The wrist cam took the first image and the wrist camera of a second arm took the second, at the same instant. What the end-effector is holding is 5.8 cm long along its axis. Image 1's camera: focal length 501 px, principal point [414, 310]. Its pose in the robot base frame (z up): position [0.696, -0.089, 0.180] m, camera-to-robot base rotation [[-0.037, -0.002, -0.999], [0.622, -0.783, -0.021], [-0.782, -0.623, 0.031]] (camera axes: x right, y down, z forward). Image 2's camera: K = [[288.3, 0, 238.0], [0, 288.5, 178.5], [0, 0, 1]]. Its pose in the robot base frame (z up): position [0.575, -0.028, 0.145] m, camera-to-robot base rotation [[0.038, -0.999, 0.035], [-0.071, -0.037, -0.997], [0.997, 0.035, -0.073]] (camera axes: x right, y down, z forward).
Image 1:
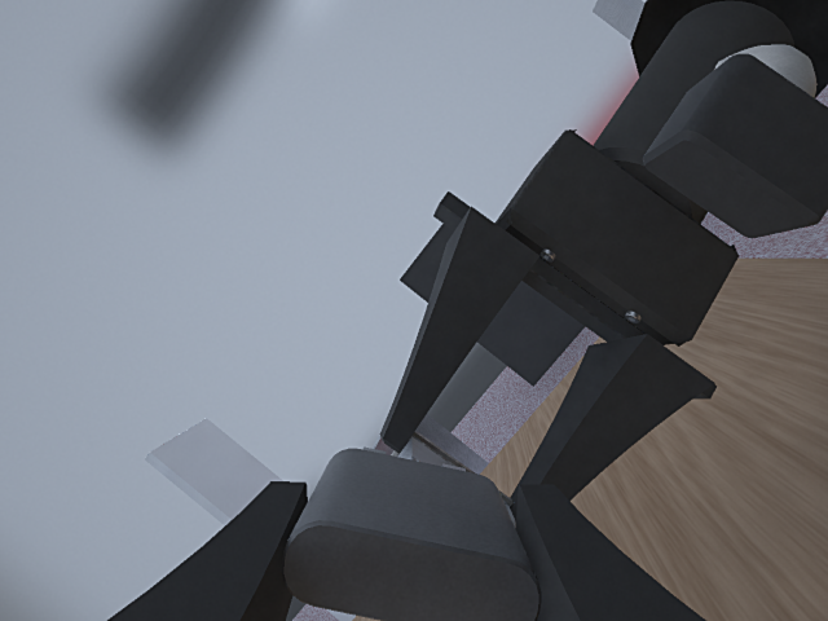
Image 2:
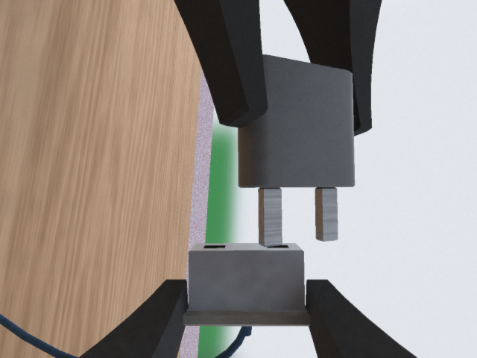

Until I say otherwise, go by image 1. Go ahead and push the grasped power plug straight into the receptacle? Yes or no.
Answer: No. Turn the grasped power plug 24° clockwise, as seen from its rear end. Shift the grasped power plug 10 mm right and 16 mm farther from the camera. Then push it straight in.

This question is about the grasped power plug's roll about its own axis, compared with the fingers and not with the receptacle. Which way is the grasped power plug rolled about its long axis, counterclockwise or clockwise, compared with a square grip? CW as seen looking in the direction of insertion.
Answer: clockwise

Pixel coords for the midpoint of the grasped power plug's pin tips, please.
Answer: [412, 464]

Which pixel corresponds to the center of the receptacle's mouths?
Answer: [452, 514]

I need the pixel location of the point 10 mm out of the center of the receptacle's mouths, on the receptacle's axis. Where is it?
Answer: [455, 531]

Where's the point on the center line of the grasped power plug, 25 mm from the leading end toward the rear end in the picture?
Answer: [412, 501]

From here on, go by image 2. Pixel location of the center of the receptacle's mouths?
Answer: [245, 246]

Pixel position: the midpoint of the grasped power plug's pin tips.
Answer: [299, 242]

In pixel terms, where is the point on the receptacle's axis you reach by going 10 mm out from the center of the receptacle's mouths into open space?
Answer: [245, 217]

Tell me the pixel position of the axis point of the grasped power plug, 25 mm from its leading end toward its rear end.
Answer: [298, 167]

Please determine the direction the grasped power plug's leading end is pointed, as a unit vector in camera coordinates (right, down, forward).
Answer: [0.01, 1.00, -0.04]

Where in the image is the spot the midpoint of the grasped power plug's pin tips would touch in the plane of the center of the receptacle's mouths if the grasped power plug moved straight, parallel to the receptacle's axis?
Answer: [300, 249]

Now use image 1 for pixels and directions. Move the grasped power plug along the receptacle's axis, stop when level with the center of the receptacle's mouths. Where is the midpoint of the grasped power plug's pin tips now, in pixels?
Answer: [412, 461]

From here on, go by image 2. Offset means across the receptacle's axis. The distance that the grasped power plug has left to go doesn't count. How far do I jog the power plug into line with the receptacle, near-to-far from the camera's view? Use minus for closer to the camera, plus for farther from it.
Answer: +4 mm

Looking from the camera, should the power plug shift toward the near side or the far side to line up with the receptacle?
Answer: Far side
